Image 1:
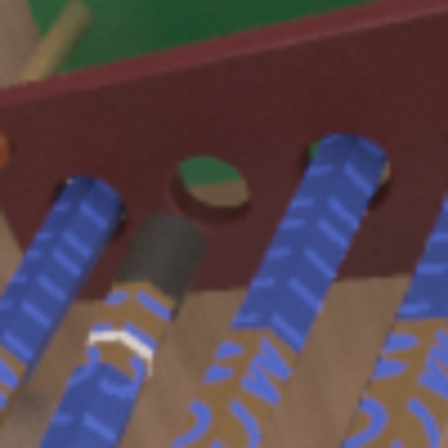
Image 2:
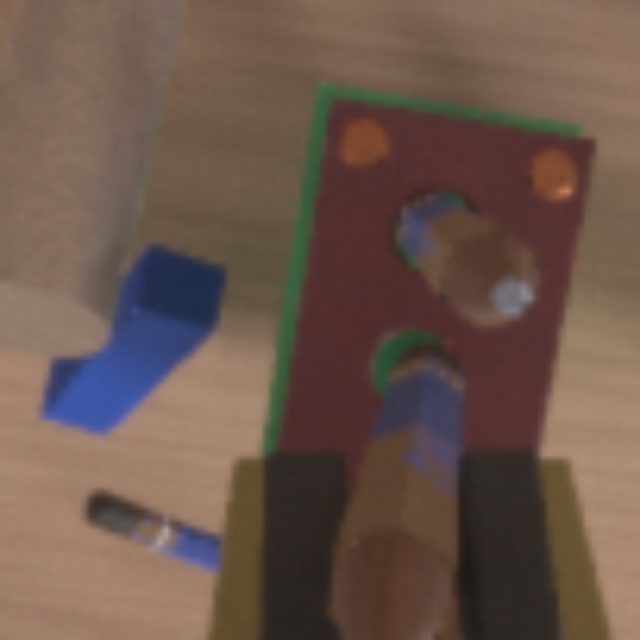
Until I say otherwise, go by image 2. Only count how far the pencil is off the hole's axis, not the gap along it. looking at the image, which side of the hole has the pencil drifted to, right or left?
right
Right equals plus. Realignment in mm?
-1.3 mm
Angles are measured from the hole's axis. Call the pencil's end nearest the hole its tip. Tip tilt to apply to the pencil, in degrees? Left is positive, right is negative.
+5°
